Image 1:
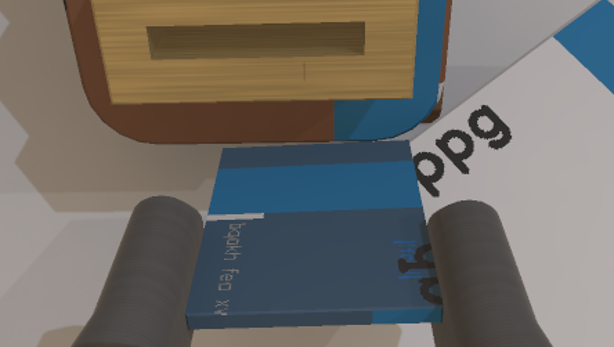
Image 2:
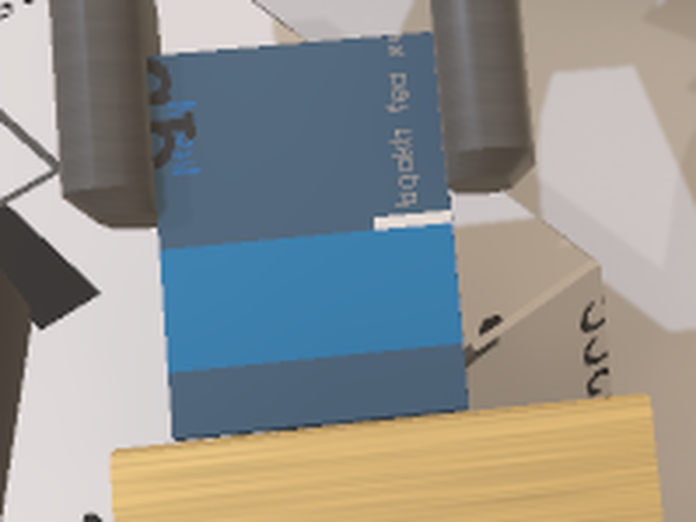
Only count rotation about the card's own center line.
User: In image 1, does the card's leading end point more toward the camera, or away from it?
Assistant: away

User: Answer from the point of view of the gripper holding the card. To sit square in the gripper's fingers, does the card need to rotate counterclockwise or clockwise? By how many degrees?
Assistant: clockwise, 4°

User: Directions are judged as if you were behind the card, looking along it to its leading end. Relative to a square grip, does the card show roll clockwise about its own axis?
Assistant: no

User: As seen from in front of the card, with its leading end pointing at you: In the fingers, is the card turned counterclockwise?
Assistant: no
